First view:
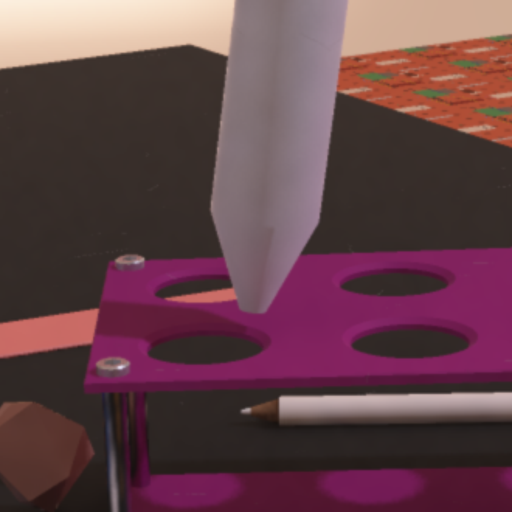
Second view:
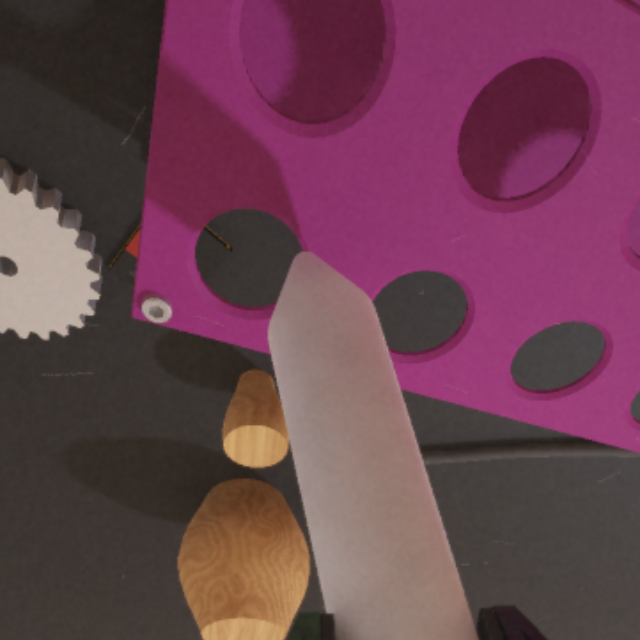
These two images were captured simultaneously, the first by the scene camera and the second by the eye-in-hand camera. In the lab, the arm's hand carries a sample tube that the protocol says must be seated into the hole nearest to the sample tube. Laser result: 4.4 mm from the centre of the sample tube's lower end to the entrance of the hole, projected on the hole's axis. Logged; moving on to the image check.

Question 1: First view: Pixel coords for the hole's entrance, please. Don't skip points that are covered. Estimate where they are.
(204, 343)

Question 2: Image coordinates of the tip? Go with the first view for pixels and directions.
(252, 309)

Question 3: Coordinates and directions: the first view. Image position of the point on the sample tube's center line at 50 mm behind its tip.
(282, 69)

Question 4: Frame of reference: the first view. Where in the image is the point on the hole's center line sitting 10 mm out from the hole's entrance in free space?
(203, 296)

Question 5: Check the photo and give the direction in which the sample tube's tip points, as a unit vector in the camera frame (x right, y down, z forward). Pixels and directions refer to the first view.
[-0.09, 0.95, 0.31]

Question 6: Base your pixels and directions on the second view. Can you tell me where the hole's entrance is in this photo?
(250, 267)

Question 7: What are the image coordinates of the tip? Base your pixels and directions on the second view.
(305, 263)

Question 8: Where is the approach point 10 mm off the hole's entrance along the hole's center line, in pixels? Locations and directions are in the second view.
(249, 299)

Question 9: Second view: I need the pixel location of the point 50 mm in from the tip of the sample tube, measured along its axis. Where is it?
(353, 447)

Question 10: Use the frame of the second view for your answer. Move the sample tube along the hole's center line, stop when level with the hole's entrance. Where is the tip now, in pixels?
(304, 249)

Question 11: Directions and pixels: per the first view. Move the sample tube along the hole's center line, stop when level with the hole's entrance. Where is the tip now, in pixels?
(253, 329)

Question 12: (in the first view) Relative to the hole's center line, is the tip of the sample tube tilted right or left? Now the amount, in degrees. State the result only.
left, 8 degrees

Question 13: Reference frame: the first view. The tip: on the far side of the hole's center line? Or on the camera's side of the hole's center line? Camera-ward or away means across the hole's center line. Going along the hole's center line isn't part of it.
far side

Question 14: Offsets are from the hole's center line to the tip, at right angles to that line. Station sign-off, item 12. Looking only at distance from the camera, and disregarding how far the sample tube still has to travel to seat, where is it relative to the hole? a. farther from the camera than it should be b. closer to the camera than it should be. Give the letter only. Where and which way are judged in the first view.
a

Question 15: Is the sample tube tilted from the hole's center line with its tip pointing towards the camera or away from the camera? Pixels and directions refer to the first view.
towards

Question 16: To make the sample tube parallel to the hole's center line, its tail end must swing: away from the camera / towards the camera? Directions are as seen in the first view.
towards

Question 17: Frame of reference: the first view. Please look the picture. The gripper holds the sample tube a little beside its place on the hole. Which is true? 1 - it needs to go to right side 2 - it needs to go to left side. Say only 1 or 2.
2

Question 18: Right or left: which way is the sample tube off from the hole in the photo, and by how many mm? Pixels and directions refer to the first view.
Right, 10 mm

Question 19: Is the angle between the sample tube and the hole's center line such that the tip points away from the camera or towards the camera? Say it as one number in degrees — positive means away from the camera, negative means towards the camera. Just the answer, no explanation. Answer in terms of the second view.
1

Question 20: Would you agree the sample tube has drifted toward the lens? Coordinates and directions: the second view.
Yes

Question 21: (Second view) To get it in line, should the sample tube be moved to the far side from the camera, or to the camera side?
To the far side from the camera, 5 mm.
